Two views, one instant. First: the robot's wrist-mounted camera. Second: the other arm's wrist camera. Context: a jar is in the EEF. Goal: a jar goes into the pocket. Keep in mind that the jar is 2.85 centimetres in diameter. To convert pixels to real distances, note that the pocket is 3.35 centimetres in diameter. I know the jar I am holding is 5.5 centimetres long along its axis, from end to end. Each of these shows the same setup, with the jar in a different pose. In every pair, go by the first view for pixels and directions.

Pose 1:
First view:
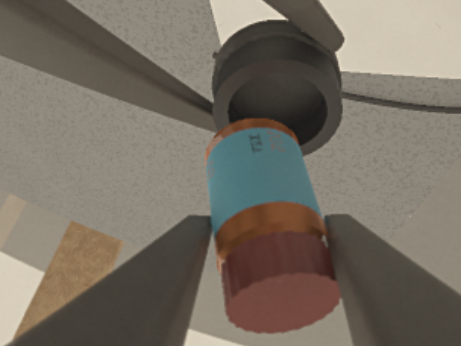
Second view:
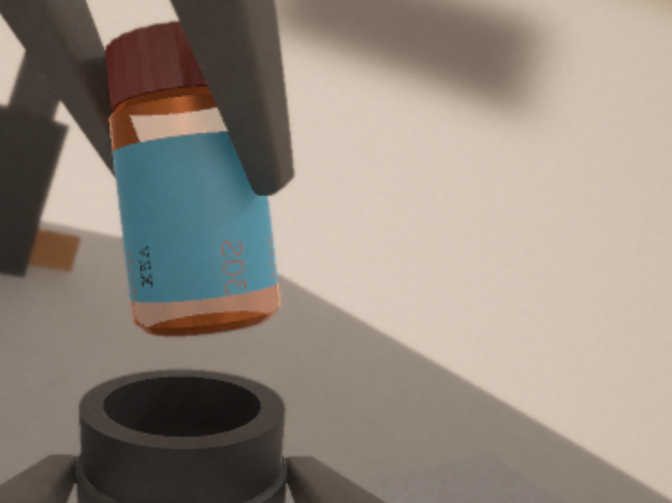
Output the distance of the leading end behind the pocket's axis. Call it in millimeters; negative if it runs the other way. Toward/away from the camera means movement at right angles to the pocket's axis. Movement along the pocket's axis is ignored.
-2
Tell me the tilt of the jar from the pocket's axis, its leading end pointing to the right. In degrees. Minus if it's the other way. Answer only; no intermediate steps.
-9
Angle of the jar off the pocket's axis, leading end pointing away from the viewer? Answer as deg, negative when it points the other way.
1
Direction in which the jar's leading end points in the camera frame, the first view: [-0.14, -0.49, 0.86]

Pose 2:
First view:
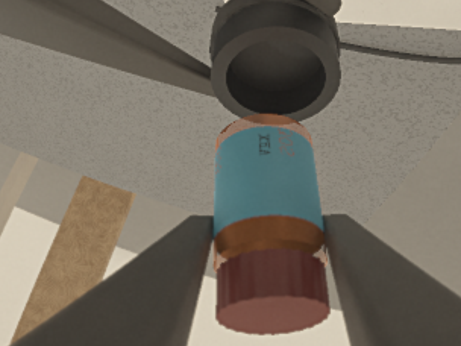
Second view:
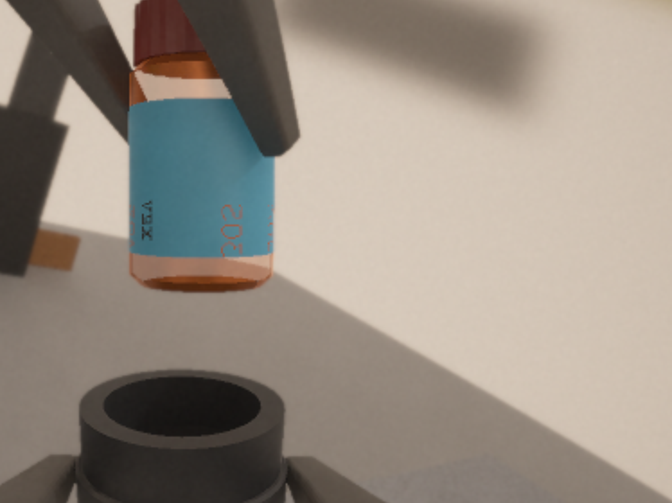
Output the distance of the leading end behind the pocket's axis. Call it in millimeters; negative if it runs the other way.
1
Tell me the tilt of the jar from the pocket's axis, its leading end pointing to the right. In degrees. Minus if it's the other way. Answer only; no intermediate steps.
-3
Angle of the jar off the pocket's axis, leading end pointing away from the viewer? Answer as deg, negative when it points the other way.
-2
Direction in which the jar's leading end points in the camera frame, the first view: [-0.03, -0.63, 0.77]

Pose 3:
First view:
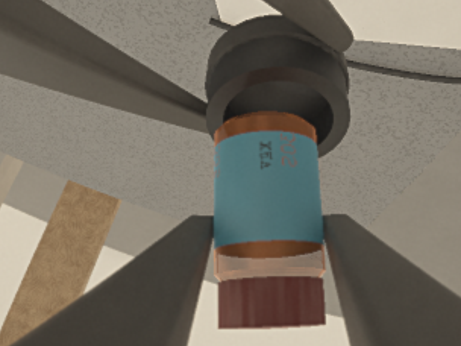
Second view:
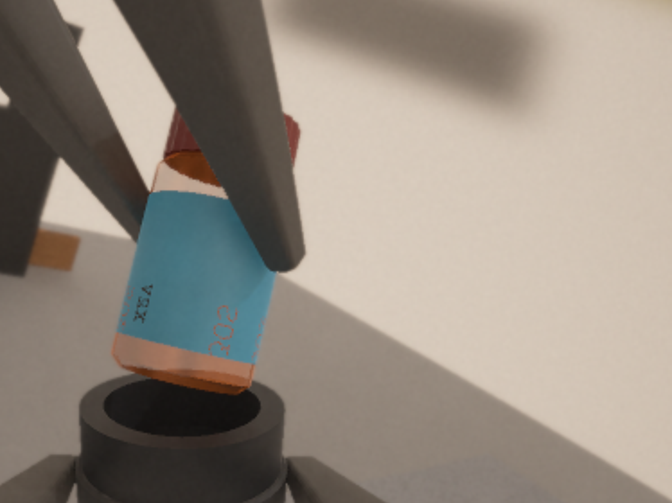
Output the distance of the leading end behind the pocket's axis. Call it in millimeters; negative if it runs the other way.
-5
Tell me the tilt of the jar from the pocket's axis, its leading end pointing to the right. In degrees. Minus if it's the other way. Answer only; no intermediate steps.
-2
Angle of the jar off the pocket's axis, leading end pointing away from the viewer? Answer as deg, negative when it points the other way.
-20
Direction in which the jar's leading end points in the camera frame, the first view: [-0.02, -0.84, 0.54]

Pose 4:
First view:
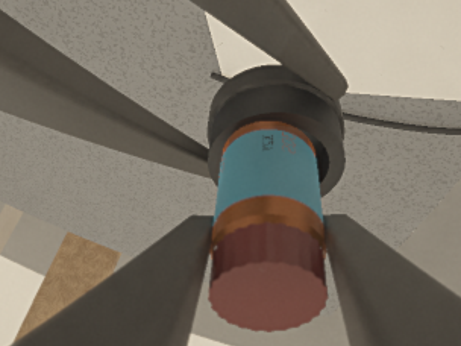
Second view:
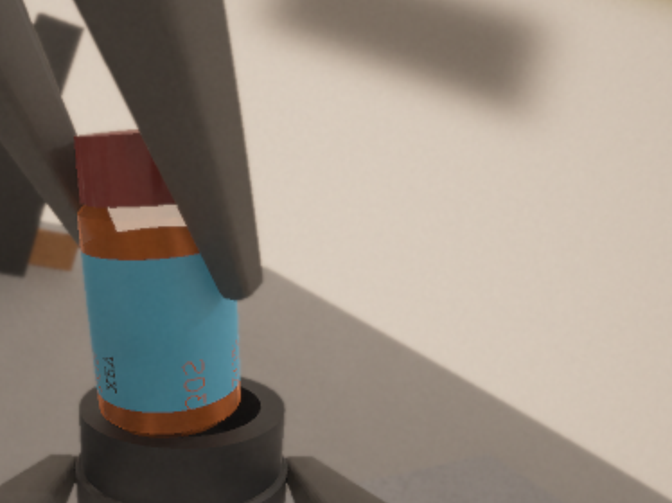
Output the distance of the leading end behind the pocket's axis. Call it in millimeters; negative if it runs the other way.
-6
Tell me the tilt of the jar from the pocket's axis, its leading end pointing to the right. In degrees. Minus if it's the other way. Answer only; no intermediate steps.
0
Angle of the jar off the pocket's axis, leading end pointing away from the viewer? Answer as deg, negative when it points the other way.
6
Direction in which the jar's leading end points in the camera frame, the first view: [0.03, -0.42, 0.91]

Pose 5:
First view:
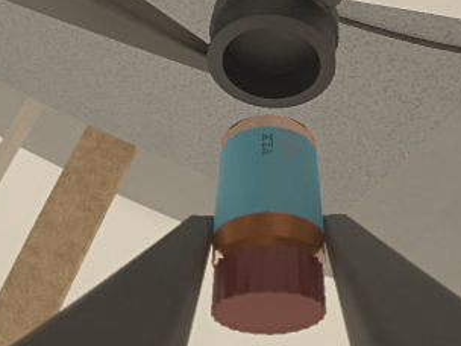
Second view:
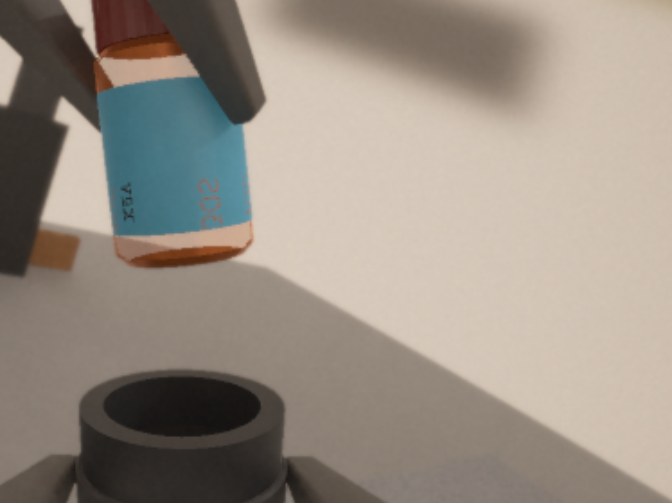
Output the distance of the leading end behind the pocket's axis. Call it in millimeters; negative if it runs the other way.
2
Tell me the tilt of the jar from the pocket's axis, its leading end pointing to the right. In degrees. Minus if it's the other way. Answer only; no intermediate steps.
-4
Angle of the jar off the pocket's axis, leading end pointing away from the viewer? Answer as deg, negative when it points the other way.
5
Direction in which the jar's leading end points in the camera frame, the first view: [0.02, -0.61, 0.80]
